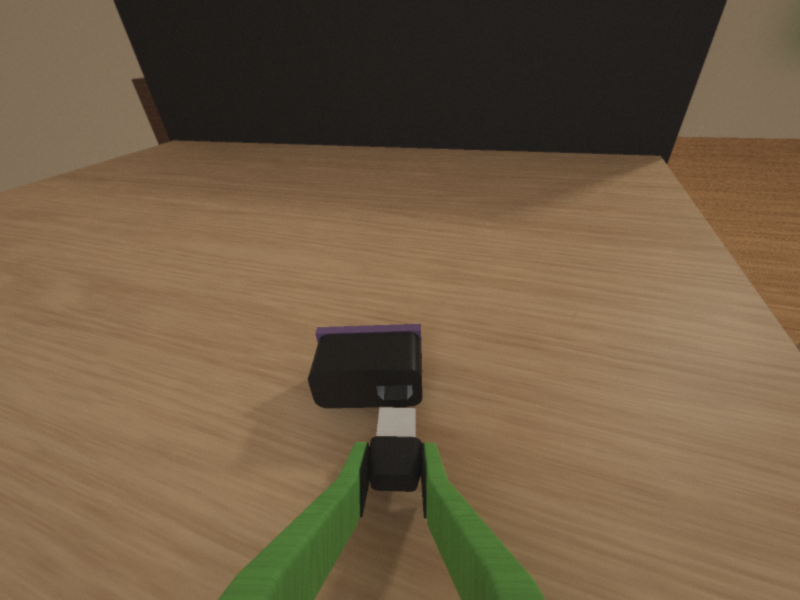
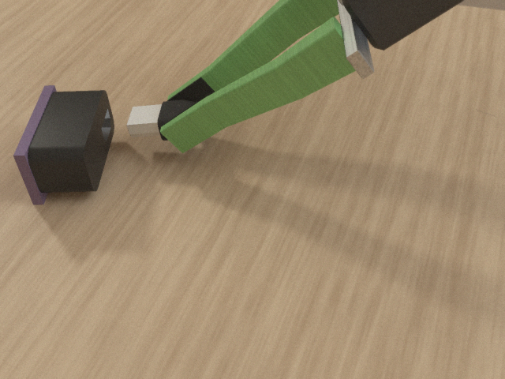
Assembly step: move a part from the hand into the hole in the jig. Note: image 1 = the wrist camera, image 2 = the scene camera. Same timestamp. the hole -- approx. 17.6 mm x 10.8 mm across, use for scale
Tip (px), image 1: (397, 414)
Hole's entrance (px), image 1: (394, 392)
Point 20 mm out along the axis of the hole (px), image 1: (393, 427)
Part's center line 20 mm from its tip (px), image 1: (395, 451)
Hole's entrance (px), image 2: (106, 126)
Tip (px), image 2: (131, 123)
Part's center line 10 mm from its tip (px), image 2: (149, 122)
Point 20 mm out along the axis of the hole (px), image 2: (143, 125)
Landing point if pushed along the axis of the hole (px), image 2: (107, 124)
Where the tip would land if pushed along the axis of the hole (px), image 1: (398, 392)
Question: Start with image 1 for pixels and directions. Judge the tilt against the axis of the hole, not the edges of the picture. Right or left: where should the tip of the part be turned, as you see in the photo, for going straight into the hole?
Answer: left
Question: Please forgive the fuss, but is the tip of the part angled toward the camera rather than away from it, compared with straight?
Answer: No
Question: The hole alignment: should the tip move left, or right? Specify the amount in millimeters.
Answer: 1.7 mm left
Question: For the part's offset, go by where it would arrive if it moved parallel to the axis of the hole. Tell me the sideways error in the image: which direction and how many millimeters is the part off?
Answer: Right, 1.7 mm
